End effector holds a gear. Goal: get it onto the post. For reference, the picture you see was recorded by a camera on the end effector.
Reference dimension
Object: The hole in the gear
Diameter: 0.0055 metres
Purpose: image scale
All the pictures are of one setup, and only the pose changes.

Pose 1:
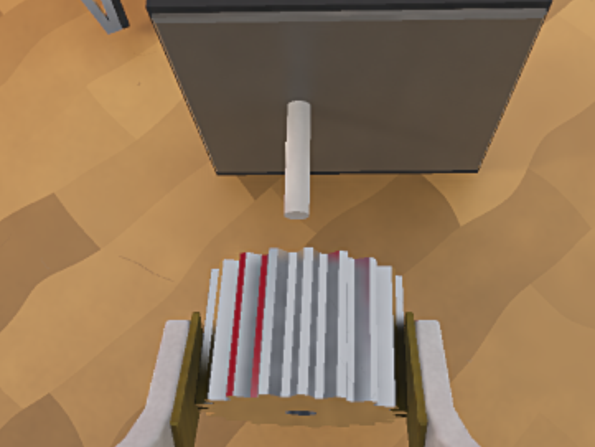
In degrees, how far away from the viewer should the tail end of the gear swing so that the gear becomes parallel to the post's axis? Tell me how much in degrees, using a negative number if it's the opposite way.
4
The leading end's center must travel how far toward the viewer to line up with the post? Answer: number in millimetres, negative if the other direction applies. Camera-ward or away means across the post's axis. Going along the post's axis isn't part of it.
0.4
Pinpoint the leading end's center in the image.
(306, 281)

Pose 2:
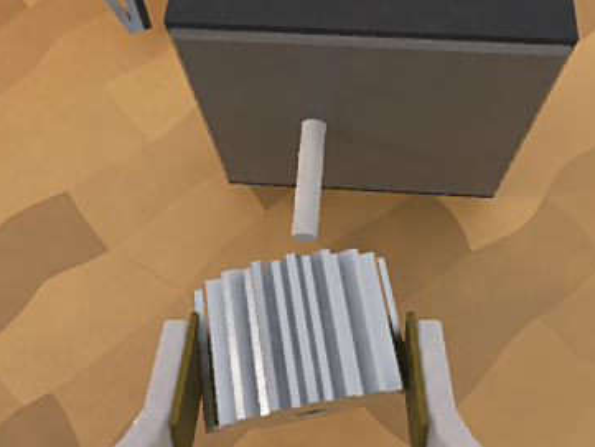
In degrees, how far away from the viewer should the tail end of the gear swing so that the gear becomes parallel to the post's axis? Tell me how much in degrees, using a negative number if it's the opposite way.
1
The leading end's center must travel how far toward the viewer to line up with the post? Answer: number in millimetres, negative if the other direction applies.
-0.9
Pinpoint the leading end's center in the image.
(290, 281)

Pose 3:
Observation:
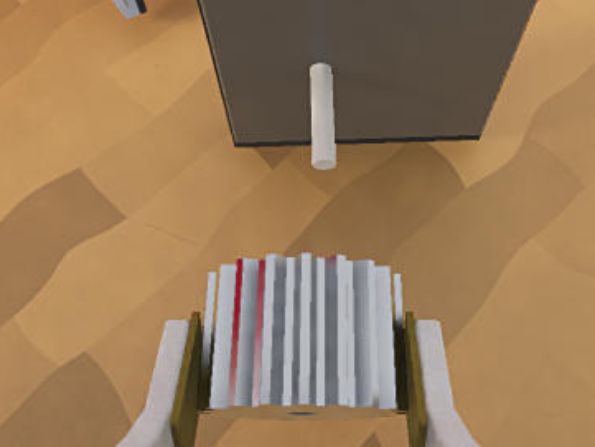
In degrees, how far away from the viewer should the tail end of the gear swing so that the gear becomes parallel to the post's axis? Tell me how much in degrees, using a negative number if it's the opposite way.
-2
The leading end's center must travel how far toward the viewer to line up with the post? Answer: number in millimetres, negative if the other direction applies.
-5.5
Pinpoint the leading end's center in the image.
(304, 280)

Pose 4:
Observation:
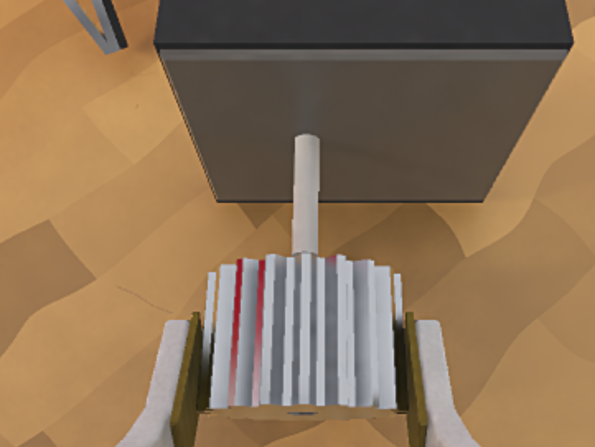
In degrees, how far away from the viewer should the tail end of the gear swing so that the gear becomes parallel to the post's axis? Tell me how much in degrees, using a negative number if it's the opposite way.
0
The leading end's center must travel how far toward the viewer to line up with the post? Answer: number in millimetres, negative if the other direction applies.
0.0
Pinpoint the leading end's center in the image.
(304, 280)
